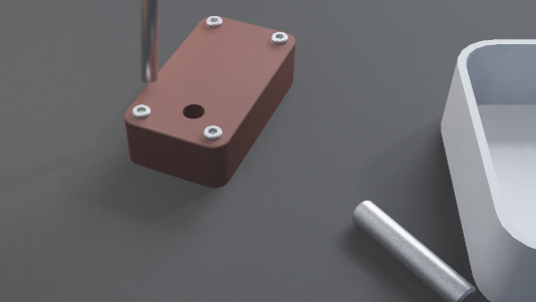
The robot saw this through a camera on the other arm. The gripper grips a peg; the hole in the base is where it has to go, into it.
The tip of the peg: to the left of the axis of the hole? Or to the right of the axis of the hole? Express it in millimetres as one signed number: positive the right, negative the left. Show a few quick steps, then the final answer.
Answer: Leading end at (148, 77), hole at (193, 111)
Gap along the axis ≈ 2.6 mm
Pushed straight in, it lands at (149, 84)
Its miss has a component of 41.8 px to the left
Scale that way ≈ 3.12 px/mm
Offset = 41.8 / 3.12 = 13.4 mm
=> -13.4
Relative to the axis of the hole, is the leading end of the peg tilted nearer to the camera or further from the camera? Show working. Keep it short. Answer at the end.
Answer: If it were straight, the peg would be seen about 53° from end-on
It's seen about 58° from end-on
Its top leans 58 - 53 = 5° further from the camera, so its leading end points nearer to the camera
=> Nearer
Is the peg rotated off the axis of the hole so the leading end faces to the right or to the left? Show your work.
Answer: Leading end at (148, 77)
20 mm back along its center line: (149, 20)
If it were straight, that would be at (143, 24)
The difference has a component of 6.4 px to the right
At about 3.28 px/mm, that's 6.4 / 3.28 = 2.0 mm
Its top leans asin(2.0 / 20) = 6° that way, so its leading end points to the left
=> Left
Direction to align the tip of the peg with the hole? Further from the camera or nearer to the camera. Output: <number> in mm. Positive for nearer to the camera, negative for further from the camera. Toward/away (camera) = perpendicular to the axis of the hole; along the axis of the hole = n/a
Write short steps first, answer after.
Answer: Leading end at (148, 77), hole at (193, 111)
Gap along the axis ≈ 2.6 mm
Pushed straight in, it lands at (149, 84)
Its miss has a component of 30.1 px further from the camera
Scale that way ≈ 1.98 px/mm
Offset = 30.1 / 1.98 = 15.2 mm
=> 15.2
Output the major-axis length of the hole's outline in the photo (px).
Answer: 23 px
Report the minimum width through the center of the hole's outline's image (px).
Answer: 15 px
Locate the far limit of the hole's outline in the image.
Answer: (192, 104)
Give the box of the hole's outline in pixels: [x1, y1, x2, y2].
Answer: [182, 104, 204, 118]
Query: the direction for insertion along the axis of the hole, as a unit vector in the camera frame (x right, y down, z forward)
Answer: [0.03, 0.63, 0.77]
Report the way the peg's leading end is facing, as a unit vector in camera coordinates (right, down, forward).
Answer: [-0.06, 0.70, 0.71]
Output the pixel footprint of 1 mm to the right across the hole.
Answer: 3.2
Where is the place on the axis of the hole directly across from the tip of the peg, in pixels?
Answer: (193, 104)
